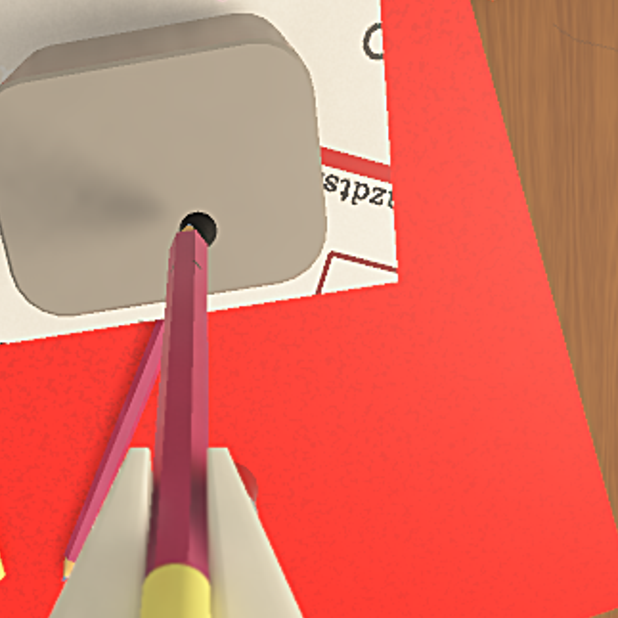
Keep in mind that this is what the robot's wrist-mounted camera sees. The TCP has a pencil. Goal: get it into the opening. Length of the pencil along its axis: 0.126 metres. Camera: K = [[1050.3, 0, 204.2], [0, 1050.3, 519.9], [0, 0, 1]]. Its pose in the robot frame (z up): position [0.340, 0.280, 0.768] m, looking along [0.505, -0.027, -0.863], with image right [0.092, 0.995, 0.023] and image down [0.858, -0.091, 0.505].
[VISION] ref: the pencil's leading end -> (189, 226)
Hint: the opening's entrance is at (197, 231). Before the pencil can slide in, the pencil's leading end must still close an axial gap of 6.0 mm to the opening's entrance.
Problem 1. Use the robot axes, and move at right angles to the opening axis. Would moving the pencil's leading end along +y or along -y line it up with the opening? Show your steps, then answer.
Move right ≈ 1.8 mm, along [0.09, 1.00, 0.00]
Move toward the bottom of the picture ≈ 2.6 mm, along [1.00, -0.09, 0.00]
y: 1.8 × 1.0 + 2.6 × -0.09 = 1.6 mm
Answer: +y
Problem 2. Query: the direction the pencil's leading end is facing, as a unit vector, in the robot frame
[-0.08, 0.03, -1.00]
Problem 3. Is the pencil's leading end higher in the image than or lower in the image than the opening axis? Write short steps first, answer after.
Leading end at (189, 226), opening at (197, 231)
Gap along the axis ≈ 6.0 mm
Pushed straight in, it lands at (188, 218)
Its miss has a component of 13.1 px toward the top of the picture
Scale that way ≈ 5.01 px/mm
Offset = 13.1 / 5.01 = 2.6 mm
Answer: Higher
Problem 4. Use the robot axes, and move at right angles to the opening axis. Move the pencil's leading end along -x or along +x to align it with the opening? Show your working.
Move right ≈ 1.8 mm, along [0.09, 1.00, 0.00]
Move toward the bottom of the picture ≈ 2.6 mm, along [1.00, -0.09, 0.00]
x: 1.8 × 0.09 + 2.6 × 1.0 = 2.8 mm
Answer: +x
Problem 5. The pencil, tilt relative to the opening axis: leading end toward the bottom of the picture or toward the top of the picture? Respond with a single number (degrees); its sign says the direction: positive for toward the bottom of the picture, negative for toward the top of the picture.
-4
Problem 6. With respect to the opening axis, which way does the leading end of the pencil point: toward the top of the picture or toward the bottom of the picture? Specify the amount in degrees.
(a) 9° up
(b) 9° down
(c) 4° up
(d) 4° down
c
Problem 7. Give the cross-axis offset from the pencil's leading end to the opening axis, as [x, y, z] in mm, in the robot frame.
[2.8, 1.6, 0.0]
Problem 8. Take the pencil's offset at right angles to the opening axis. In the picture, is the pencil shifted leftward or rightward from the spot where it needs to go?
It's shifted leftward.
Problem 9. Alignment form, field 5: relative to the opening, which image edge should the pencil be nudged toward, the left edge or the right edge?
Right edge
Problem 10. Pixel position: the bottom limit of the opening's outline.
(197, 250)
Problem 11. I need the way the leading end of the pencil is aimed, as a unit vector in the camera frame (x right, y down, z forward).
[0.00, -0.57, 0.82]
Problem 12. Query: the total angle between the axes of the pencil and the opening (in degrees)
5°
